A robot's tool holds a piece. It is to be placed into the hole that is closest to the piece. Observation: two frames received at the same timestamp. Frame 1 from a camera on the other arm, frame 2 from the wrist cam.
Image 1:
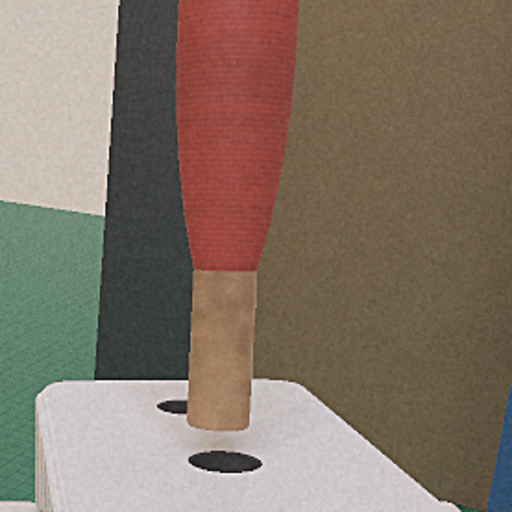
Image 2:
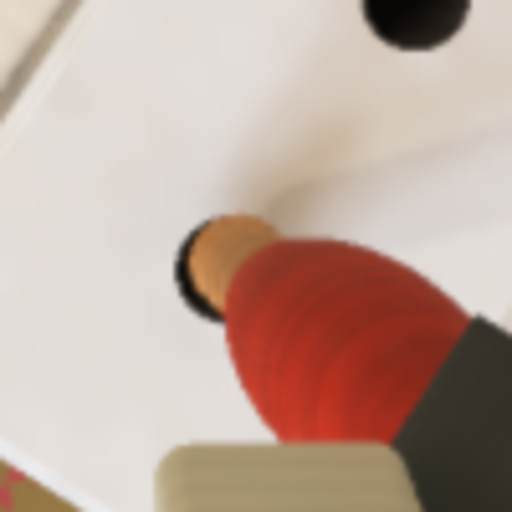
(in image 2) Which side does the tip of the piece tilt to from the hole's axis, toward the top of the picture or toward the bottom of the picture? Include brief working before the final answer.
Tip at [237, 260]
50 mm back along its center line: [413, 411]
If it were straight, that would be at [344, 458]
The difference has a component of 46.3 px toward the top of the picture
At about 20.94 px/mm, that's 46.3 / 20.94 = 2.2 mm
Its rear end leans asin(2.2 / 50) = 3° that way, so its tip points toward the bottom of the picture
So: down
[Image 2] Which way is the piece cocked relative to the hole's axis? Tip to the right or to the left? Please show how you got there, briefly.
Tip at [237, 260]
50 mm back along its center line: [413, 411]
If it were straight, that would be at [344, 458]
The difference has a component of 68.1 px to the right
At about 21.28 px/mm, that's 68.1 / 21.28 = 3.2 mm
Its rear end leans asin(3.2 / 50) = 4° that way, so its tip points to the left
So: left
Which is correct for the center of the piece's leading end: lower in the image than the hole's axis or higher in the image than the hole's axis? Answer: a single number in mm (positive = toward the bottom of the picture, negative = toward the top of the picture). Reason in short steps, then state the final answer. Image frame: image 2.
Tip at [237, 260], hole at [229, 270]
Gap along the axis ≈ 3.4 mm
Pushed straight in, it lands at [231, 251]
Its miss has a component of 19.1 px toward the top of the picture
Scale that way ≈ 15.28 px/mm
Offset = 19.1 / 15.28 = 1.3 mm
So: -1.3
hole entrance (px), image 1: [224, 461]
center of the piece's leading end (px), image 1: [217, 425]
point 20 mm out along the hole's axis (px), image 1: [232, 259]
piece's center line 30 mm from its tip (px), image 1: [233, 116]
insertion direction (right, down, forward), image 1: [0.00, 0.98, 0.19]
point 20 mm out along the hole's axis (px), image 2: [263, 335]
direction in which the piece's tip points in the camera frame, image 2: [-0.09, -0.05, 0.99]
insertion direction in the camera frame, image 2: [-0.02, -0.10, 0.99]
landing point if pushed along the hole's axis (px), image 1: [216, 458]
